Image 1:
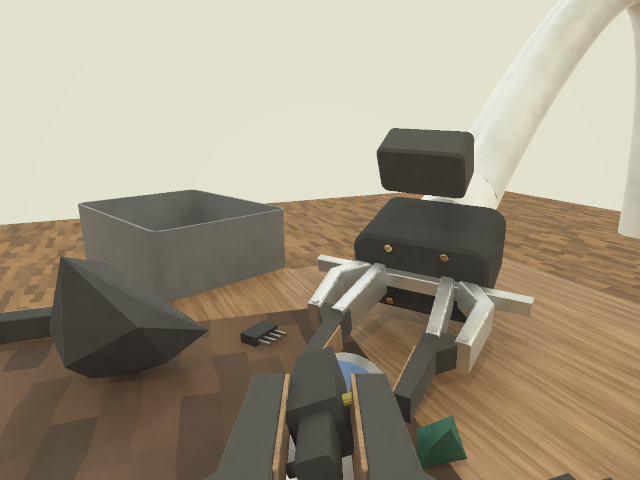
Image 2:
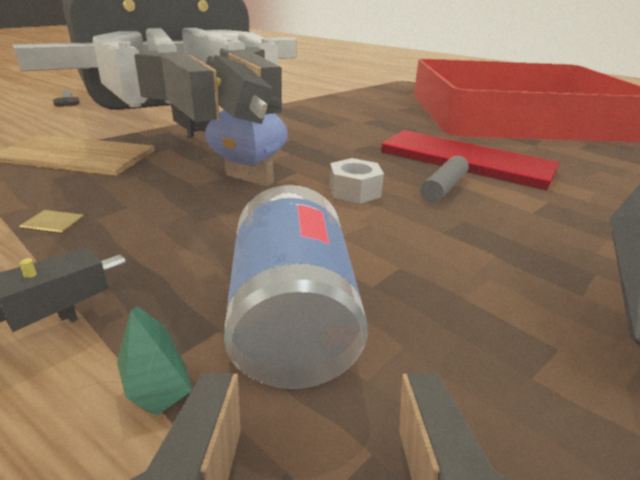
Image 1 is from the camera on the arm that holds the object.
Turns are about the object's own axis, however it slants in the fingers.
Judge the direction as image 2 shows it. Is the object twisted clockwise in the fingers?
yes

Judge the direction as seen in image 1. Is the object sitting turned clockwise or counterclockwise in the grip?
counterclockwise

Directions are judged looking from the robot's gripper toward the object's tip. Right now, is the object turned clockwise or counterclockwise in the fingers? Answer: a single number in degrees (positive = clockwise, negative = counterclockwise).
-19

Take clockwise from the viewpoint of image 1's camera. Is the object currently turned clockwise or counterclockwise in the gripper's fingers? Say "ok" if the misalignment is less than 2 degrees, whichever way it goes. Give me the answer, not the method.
counterclockwise
